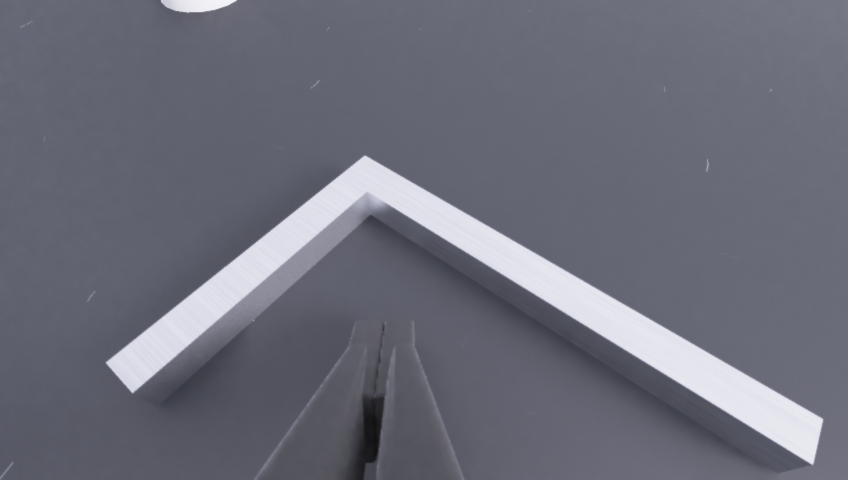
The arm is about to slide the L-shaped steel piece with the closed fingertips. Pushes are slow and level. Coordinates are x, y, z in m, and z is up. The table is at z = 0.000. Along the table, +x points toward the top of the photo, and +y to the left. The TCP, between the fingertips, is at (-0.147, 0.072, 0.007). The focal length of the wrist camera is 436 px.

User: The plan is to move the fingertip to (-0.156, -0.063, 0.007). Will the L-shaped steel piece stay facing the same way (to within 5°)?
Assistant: No.

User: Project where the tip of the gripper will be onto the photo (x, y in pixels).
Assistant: (830, 378)

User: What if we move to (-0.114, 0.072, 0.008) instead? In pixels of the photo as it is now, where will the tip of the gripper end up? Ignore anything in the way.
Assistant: (390, 259)
